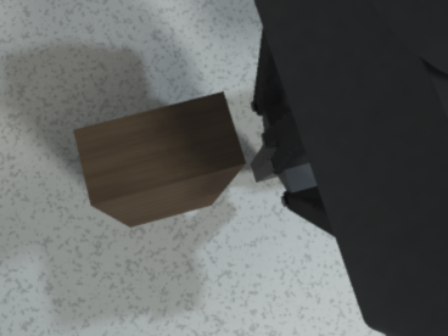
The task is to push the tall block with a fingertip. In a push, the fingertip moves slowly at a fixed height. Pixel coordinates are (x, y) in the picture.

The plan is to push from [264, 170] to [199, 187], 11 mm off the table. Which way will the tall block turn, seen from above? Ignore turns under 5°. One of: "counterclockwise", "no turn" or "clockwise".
no turn
